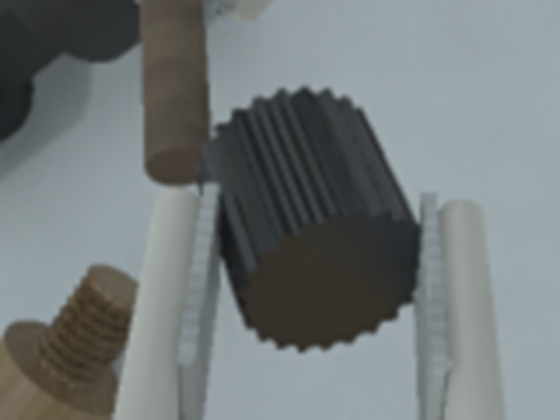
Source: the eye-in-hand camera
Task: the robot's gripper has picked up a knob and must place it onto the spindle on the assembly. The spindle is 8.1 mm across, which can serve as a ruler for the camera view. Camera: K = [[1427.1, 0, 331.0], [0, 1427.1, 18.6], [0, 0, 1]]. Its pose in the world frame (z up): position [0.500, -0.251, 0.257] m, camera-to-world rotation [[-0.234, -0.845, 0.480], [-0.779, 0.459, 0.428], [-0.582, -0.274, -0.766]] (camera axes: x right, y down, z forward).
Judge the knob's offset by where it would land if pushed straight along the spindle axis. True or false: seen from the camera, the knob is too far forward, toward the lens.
True

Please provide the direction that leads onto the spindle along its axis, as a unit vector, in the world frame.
[0.98, 0.00, -0.21]

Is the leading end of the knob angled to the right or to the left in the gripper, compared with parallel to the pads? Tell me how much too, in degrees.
left, 18 degrees

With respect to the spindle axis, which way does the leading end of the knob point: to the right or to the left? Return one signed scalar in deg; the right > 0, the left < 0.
-11

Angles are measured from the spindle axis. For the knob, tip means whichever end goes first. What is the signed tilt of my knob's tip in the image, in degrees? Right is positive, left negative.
-11°

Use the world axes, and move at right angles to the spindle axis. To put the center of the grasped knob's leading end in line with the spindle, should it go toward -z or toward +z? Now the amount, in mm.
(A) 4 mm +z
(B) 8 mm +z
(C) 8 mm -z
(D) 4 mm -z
A

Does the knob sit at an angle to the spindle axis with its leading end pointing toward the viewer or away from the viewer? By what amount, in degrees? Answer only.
away, 12 degrees

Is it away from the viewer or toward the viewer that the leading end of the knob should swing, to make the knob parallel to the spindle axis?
toward

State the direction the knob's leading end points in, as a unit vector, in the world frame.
[0.93, 0.28, -0.24]
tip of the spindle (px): x=179, y=168
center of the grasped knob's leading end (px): x=285, y=157
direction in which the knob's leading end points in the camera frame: [-0.29, -0.59, 0.75]
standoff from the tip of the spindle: 3 mm
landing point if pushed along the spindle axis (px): x=282, y=135
